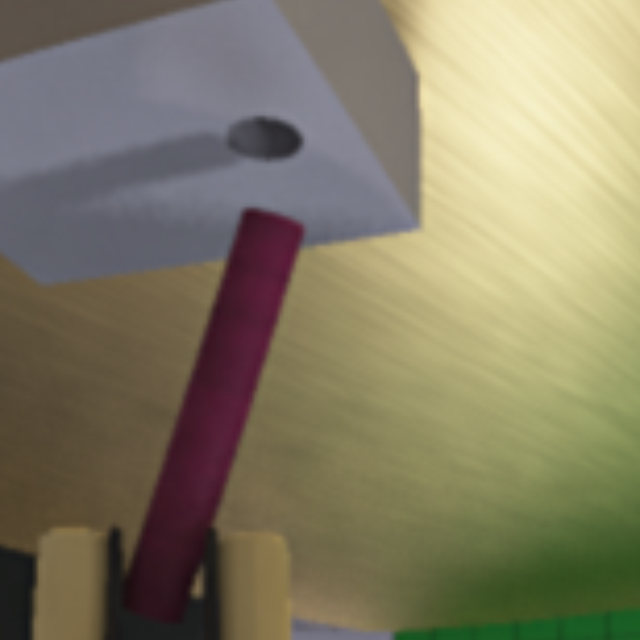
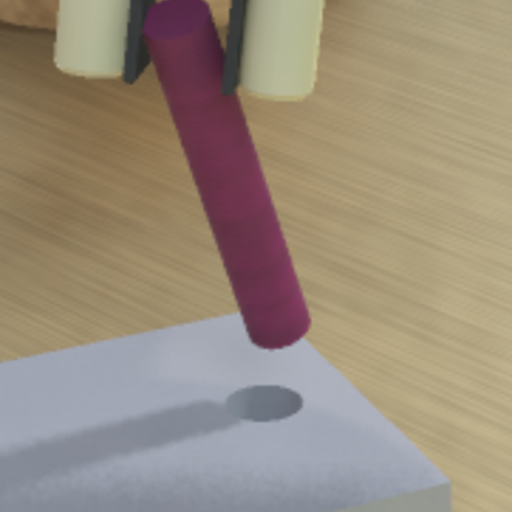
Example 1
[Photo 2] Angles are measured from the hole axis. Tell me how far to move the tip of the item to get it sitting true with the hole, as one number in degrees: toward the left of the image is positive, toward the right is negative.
13°

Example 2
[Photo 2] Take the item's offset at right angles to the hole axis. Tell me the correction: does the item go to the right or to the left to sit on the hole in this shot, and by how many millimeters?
To the left, 1.6 millimeters

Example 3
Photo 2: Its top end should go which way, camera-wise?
Away from the camera.

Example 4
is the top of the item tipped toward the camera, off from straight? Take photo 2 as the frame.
yes
